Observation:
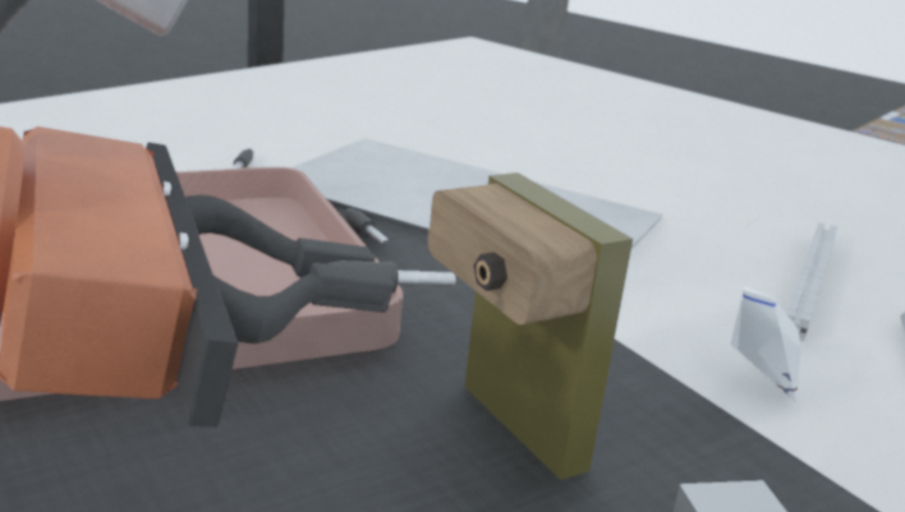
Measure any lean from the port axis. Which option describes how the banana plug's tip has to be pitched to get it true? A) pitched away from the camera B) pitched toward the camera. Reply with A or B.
A
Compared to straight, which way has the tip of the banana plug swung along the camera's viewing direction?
Toward the camera
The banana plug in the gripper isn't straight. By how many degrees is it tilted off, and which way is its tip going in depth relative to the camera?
5°, tip toward the camera
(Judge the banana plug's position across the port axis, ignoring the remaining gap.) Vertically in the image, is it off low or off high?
Low
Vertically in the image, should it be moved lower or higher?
Higher
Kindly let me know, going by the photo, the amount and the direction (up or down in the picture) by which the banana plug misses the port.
Down, 0.7 mm
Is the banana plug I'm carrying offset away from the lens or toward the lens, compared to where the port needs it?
It's offset toward the lens.
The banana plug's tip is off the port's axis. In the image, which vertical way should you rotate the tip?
Up
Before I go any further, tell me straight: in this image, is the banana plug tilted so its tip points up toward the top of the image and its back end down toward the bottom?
No
